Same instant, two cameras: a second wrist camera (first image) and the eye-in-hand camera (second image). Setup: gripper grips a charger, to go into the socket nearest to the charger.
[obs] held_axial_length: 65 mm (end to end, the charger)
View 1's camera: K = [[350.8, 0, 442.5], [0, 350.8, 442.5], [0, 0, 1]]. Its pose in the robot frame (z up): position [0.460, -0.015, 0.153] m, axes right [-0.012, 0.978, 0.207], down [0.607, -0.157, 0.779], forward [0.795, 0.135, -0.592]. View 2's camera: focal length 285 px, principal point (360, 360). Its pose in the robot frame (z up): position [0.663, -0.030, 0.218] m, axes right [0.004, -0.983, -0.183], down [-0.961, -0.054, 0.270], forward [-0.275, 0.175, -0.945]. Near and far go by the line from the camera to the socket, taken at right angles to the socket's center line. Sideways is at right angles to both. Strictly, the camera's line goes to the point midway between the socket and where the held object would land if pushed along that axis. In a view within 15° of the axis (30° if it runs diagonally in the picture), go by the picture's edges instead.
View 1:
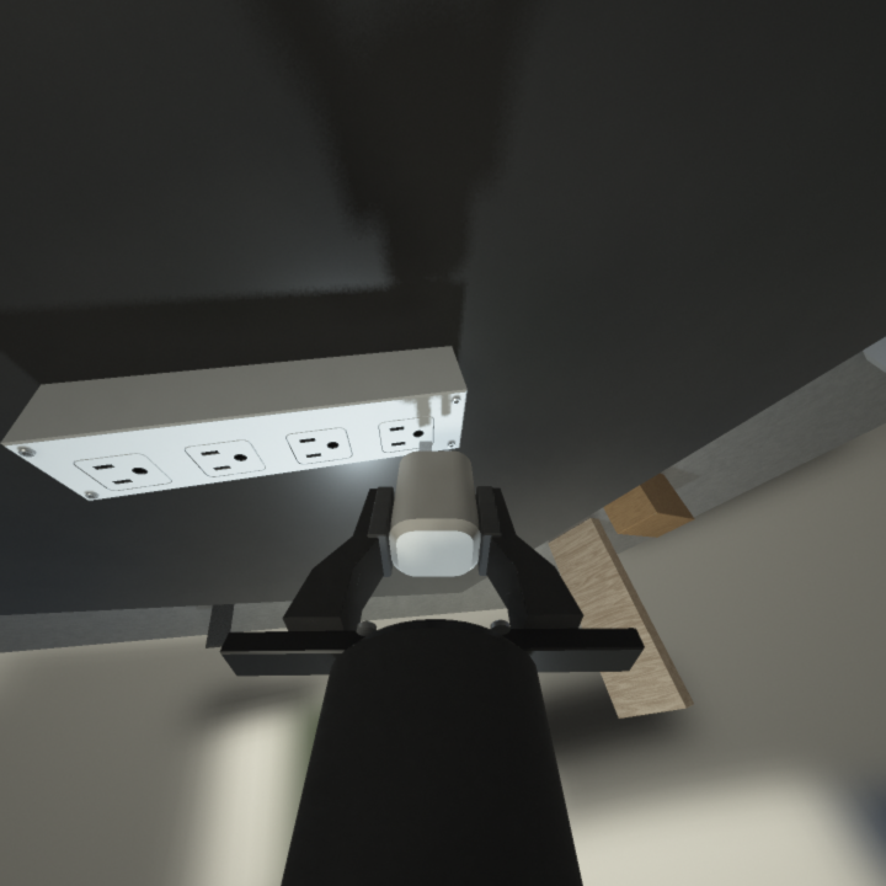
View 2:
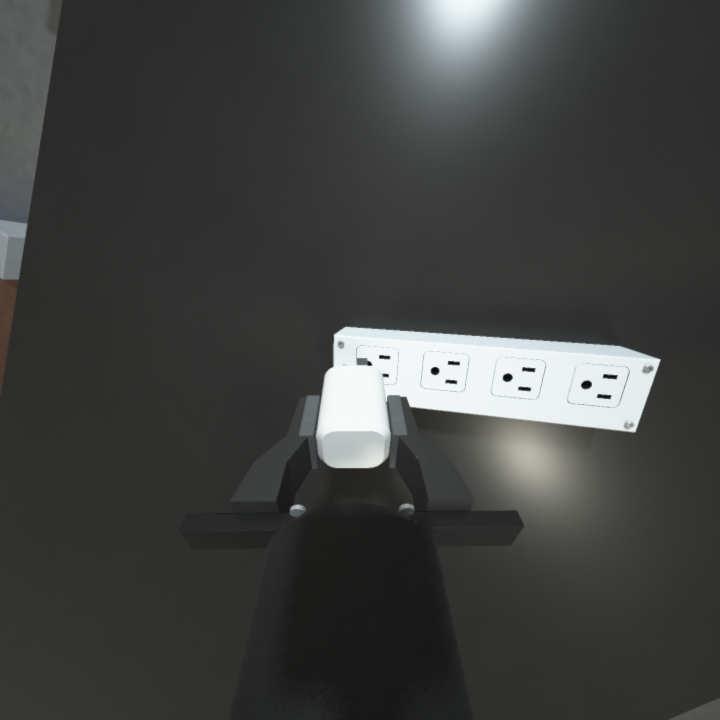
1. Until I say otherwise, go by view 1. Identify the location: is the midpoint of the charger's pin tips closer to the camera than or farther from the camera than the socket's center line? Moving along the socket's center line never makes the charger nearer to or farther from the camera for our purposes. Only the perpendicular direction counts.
Farther

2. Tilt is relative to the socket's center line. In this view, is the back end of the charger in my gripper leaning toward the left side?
Yes

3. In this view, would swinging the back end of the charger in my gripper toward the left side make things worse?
Yes

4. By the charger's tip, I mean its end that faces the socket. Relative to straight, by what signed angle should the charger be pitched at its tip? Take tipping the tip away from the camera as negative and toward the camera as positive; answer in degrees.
+19.6°

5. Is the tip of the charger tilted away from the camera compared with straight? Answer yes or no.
yes

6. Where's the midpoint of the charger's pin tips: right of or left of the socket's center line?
Right

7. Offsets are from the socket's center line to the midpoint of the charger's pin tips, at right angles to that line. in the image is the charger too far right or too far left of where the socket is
too far right
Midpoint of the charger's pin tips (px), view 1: (435, 452)
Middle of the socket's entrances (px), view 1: (407, 435)
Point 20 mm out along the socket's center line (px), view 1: (413, 466)
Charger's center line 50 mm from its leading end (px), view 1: (435, 524)
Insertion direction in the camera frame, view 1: [-0.21, -0.78, 0.59]
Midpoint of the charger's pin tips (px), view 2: (354, 366)
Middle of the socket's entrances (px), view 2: (376, 365)
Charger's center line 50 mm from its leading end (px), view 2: (353, 425)
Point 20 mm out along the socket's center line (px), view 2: (372, 375)
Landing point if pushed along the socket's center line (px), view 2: (357, 361)
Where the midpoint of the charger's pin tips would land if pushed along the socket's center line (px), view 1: (431, 434)
